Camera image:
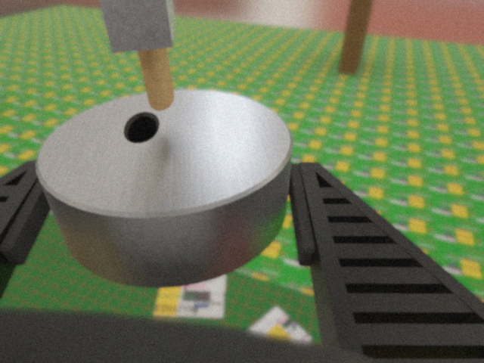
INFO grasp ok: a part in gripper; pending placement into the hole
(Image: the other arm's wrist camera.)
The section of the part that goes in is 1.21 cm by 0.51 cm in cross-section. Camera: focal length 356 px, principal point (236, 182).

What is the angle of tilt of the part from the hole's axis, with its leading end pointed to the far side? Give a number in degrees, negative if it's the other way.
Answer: -0.7
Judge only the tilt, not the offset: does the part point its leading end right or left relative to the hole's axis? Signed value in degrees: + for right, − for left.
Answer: 2.7
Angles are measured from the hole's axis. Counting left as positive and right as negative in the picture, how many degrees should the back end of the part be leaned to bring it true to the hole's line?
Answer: -2.7°
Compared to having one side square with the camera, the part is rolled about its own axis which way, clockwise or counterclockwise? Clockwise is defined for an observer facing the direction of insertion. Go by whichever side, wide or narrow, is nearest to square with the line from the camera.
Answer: Clockwise
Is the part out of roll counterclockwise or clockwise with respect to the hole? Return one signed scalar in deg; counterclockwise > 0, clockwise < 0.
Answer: -0.3
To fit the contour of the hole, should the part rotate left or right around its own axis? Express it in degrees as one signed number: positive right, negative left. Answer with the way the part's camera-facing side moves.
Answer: 0.3
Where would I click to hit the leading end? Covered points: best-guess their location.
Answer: (161, 98)
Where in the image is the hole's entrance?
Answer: (141, 126)
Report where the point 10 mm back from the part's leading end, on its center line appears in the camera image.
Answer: (151, 46)
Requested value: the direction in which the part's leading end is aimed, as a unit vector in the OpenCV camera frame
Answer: [0.06, 0.81, 0.58]
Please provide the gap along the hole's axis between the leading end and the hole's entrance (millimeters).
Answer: 5
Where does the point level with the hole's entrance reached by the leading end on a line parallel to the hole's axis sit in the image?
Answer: (165, 123)
